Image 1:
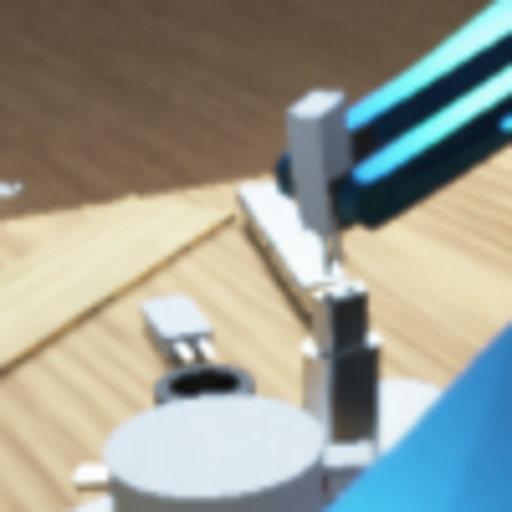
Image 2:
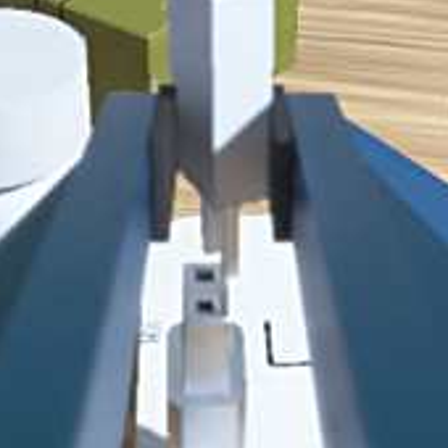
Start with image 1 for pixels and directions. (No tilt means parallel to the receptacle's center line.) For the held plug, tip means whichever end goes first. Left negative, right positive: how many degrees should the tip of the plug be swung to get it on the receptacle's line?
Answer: -4.3°
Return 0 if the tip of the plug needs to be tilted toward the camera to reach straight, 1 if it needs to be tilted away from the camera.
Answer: 0
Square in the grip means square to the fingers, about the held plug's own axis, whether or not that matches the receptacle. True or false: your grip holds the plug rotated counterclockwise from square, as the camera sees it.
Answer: True
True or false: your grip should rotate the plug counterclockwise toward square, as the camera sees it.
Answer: False
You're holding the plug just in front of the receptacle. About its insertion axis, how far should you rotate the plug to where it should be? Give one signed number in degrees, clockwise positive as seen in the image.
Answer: +23.3°
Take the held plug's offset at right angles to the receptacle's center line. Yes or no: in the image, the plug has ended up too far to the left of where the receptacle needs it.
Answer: Yes
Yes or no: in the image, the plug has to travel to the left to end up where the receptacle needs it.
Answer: No
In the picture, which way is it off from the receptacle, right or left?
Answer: left
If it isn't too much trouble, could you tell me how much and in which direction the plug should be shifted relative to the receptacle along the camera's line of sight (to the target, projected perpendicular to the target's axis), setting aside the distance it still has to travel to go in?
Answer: 1.3 mm toward the camera
